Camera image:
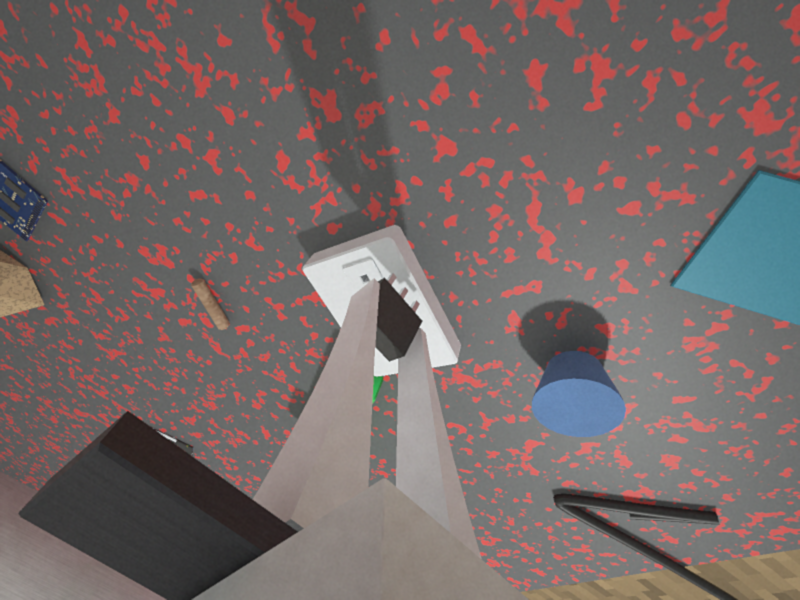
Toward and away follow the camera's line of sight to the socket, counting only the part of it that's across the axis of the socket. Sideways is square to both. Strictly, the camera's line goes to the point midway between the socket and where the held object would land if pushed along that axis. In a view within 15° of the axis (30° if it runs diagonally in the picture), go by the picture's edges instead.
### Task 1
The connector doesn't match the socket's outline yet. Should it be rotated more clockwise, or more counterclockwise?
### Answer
It should be rotated more clockwise.
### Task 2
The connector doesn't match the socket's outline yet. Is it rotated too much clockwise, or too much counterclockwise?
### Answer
It's rotated too much counterclockwise.
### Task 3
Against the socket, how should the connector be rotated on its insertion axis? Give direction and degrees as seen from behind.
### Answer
Clockwise 15°
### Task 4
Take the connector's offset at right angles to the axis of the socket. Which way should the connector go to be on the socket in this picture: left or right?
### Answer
left
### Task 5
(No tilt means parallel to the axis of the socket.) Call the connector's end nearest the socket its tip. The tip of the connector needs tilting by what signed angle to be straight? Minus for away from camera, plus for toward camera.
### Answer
-5°
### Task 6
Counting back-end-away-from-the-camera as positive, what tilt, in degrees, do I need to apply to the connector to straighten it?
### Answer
-5 degrees
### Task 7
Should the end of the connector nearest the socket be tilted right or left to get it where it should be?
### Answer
left
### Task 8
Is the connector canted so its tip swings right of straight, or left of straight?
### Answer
Right
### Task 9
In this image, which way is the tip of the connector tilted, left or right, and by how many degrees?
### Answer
Right, 5 degrees
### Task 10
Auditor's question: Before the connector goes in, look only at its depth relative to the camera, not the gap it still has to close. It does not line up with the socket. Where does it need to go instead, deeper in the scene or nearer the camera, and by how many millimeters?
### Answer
Deeper in the scene, 12.0 mm
